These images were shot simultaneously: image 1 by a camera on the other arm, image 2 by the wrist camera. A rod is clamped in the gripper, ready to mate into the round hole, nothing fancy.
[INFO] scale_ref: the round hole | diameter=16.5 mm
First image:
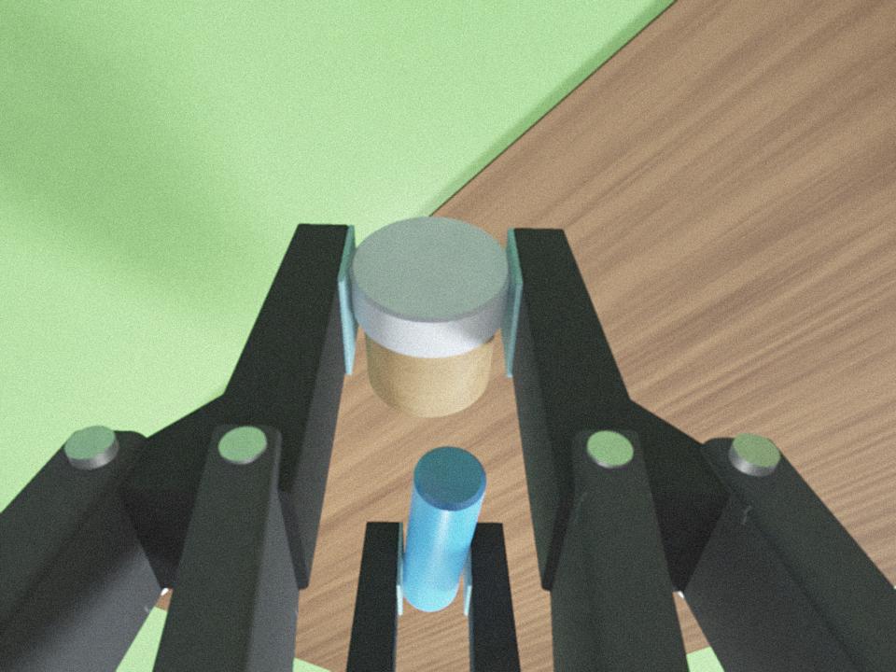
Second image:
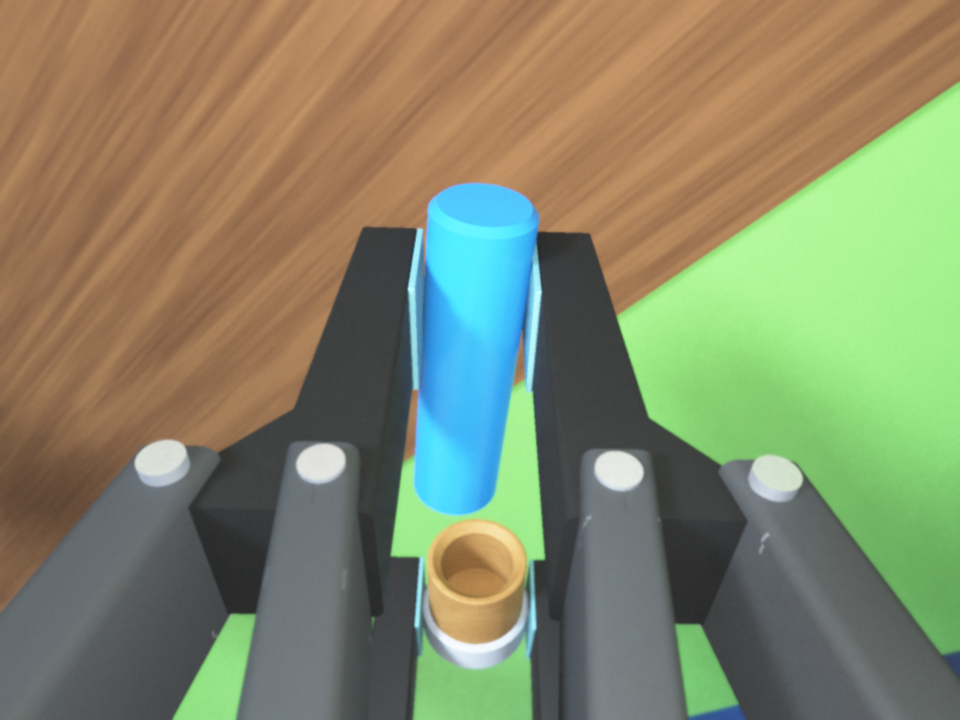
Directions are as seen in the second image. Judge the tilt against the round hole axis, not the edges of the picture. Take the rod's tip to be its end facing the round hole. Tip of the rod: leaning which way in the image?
Left
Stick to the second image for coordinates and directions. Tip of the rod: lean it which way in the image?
Right
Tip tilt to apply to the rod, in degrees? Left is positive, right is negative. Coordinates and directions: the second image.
-4°
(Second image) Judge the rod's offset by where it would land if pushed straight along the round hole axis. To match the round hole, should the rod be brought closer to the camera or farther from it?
Farther
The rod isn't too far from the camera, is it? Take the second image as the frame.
No, it isn't.
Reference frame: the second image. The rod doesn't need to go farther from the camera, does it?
Yes, it does.
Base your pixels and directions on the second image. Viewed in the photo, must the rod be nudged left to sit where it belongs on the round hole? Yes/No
No
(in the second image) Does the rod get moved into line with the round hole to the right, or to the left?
right
